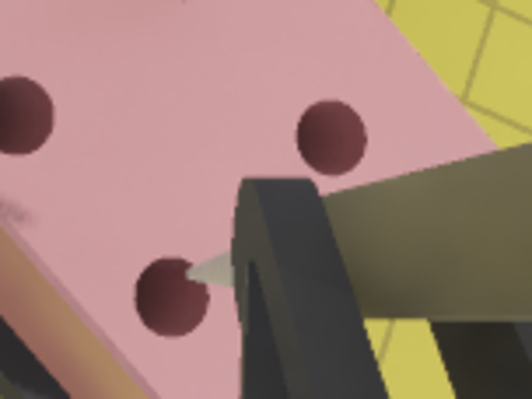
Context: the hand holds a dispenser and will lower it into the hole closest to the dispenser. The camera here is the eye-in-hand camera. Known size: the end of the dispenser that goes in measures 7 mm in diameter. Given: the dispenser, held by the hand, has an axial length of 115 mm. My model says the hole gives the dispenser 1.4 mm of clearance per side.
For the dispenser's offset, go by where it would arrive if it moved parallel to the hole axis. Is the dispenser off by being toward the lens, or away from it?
Toward the lens, 3.6 mm.

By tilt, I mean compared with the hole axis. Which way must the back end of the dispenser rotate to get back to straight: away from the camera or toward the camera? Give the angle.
Away from the camera, 9.5°

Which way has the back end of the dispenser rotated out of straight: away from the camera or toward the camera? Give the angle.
Toward the camera, 9.5°

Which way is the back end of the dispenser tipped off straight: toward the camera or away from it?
The back end is tipped toward the camera.

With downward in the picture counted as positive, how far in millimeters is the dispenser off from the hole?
-3.0 mm

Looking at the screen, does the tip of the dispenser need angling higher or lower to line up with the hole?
Higher

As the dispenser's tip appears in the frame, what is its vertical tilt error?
Tip tilted down

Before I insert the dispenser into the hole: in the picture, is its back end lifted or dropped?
Lifted
